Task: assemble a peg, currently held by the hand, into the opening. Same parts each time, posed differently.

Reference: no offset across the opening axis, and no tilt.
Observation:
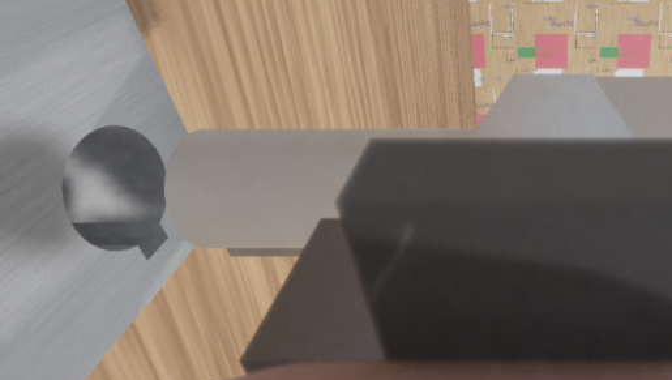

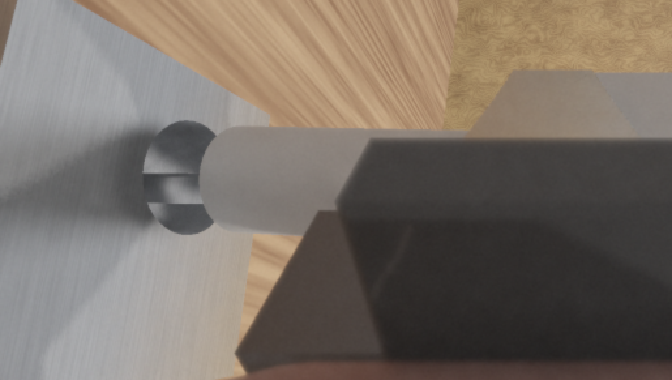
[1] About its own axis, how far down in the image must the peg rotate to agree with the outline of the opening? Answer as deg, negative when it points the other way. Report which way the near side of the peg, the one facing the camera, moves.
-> 29
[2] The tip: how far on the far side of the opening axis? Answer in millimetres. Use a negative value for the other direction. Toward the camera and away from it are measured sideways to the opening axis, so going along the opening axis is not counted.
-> 2.5
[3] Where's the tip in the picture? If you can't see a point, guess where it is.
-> (243, 179)

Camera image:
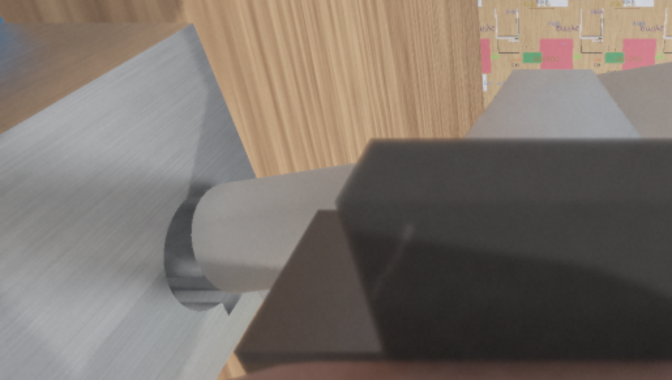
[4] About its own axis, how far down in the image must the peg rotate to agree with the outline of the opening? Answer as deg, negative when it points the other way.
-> 4
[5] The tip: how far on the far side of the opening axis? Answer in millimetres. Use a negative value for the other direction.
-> 3.0
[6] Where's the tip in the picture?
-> (236, 237)

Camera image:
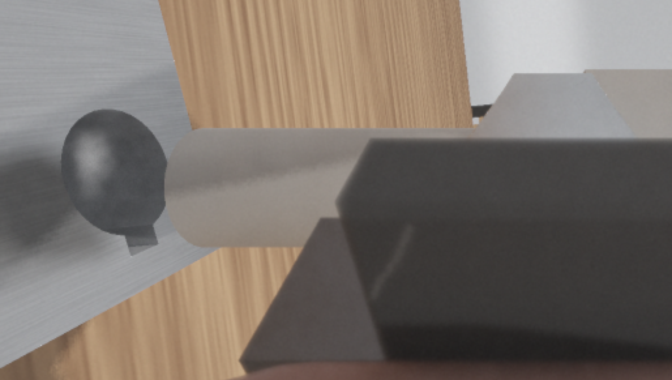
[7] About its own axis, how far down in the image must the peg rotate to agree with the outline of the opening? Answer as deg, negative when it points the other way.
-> -35
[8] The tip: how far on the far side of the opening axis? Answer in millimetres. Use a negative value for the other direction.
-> 0.6
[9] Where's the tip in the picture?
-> (208, 187)

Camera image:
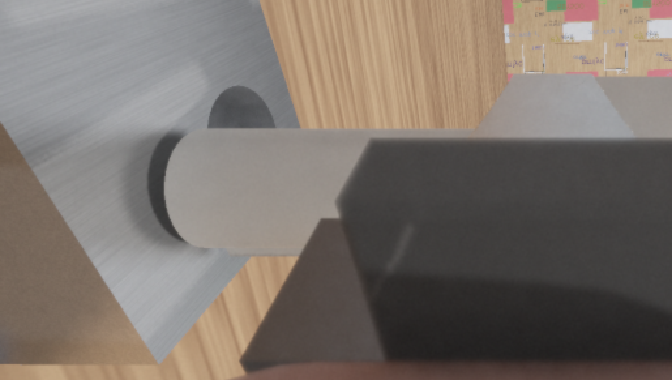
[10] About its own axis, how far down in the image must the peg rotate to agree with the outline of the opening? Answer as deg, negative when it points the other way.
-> -5
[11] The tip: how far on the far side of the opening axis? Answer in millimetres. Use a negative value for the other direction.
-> -19.3
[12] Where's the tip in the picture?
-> (208, 188)

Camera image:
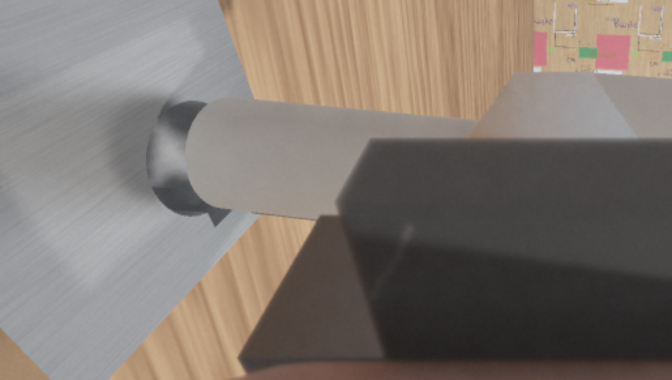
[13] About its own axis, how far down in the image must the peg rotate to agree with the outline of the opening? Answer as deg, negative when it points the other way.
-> -8
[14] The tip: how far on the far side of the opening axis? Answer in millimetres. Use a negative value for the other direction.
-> -1.0
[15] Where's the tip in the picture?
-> (230, 153)
